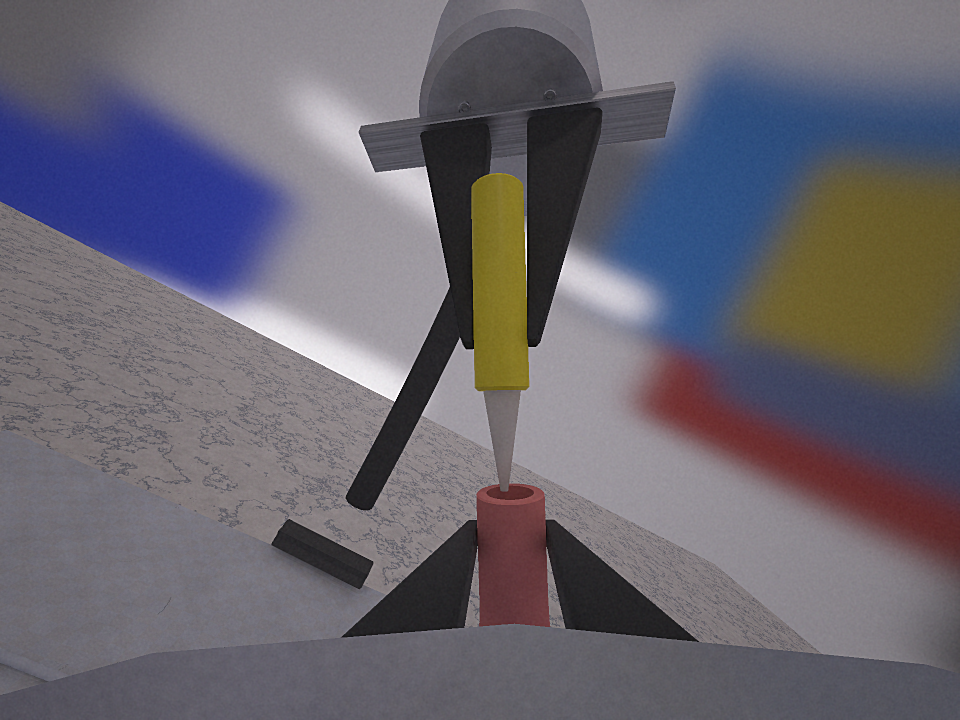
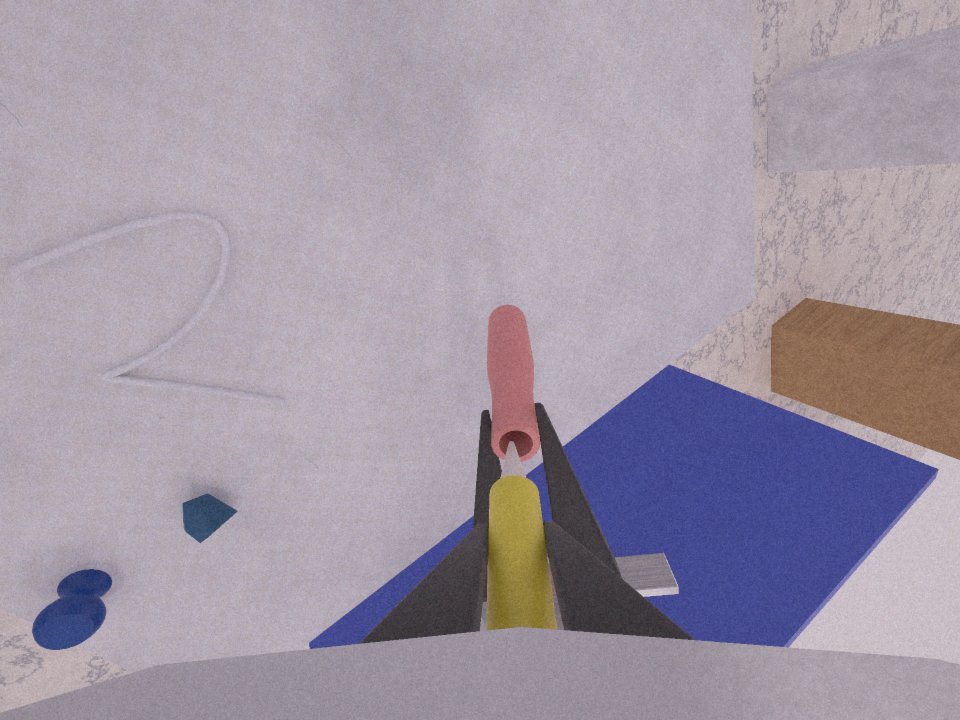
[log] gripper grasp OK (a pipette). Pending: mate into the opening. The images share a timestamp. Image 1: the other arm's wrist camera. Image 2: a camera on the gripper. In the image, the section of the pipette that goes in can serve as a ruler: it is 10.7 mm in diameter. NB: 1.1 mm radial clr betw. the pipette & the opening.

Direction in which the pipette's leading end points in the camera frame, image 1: [0.02, 0.99, -0.11]
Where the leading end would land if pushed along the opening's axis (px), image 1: [504, 491]
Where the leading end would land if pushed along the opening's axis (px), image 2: [511, 443]
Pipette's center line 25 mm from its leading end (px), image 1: [502, 399]
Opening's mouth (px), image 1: [510, 492]

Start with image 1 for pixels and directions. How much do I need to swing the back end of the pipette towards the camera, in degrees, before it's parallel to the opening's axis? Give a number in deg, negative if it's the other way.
4

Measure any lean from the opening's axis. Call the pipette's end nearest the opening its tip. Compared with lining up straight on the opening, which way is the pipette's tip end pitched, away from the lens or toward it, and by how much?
Toward the lens, 4°
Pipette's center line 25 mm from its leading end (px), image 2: [513, 487]
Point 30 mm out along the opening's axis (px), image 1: [506, 382]

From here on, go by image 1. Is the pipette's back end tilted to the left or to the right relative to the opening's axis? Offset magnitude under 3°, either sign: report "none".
none
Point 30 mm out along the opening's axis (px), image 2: [520, 505]
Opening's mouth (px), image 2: [515, 444]

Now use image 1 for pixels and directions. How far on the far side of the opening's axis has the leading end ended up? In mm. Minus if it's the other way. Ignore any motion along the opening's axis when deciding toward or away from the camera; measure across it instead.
0.8

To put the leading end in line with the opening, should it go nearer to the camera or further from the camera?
Nearer
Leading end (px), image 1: [504, 490]
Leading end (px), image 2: [511, 443]

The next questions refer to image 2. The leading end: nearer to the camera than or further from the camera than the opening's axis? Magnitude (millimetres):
0.7 mm nearer
